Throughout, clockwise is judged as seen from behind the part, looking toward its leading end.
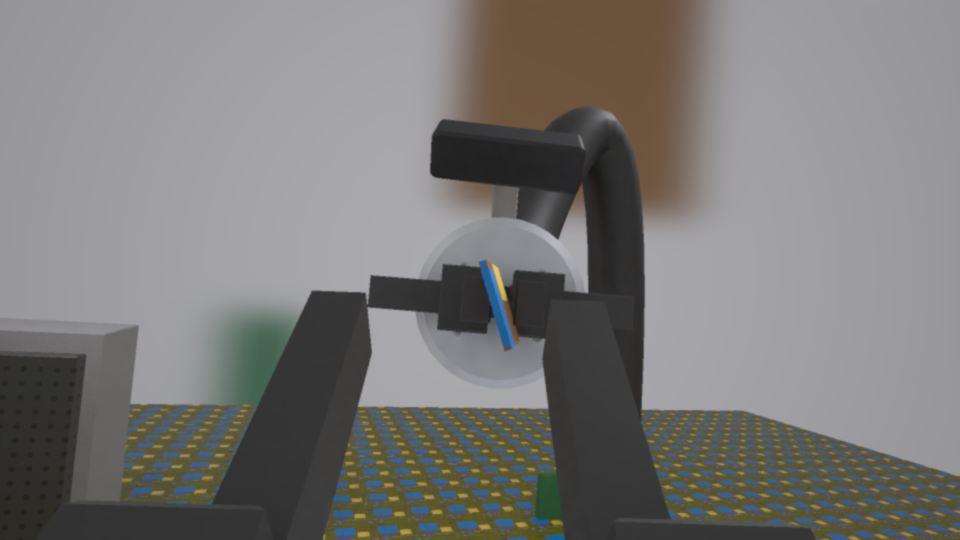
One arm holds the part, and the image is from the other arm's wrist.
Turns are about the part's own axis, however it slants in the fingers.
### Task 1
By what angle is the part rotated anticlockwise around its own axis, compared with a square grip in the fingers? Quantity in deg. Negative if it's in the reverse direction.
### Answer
-21
